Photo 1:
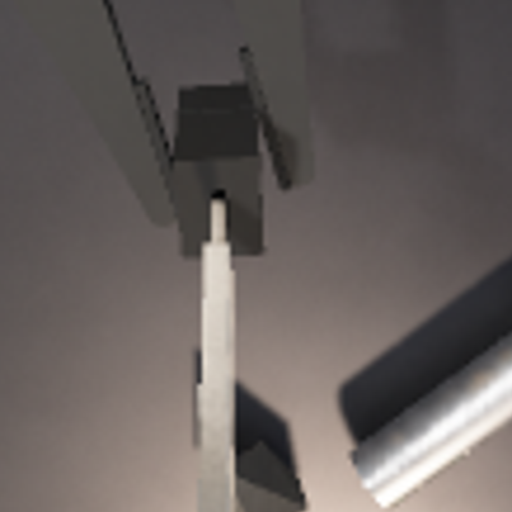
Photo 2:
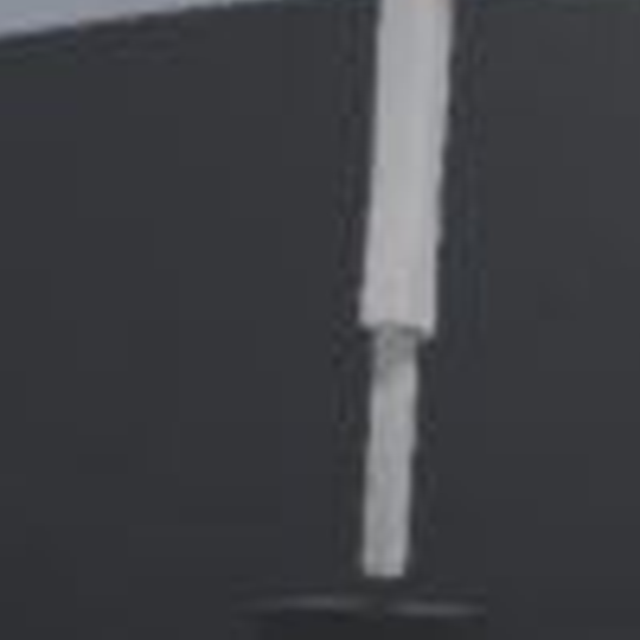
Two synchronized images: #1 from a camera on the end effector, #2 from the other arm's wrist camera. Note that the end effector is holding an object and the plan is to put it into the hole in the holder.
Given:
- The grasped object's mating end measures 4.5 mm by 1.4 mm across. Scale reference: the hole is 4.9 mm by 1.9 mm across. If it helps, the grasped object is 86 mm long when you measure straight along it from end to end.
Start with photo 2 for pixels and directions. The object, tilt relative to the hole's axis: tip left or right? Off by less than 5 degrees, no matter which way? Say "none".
none
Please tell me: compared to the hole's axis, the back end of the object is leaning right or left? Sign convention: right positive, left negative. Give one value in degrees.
0
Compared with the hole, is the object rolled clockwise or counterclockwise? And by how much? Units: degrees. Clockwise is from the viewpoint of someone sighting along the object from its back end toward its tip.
Can't tell exactly from this view: probably between 6 degrees clockwise and 27 degrees counterclockwise. I'd look again from closer, or from another side.
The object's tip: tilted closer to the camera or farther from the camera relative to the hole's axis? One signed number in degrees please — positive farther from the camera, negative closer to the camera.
0
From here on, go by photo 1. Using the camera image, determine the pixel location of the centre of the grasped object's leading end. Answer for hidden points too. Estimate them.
(219, 215)
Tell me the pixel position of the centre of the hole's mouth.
(219, 208)
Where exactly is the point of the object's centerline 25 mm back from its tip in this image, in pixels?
(218, 322)
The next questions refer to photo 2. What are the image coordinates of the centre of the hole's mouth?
(380, 605)
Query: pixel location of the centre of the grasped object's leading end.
(383, 575)
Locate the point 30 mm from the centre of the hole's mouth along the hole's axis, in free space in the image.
(412, 87)
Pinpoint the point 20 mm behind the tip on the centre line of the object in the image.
(403, 226)
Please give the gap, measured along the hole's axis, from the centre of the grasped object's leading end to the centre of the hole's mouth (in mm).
1.8
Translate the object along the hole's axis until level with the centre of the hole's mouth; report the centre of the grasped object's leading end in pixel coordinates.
(381, 605)
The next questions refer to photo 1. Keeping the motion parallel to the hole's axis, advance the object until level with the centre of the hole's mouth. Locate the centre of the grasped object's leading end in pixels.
(219, 208)
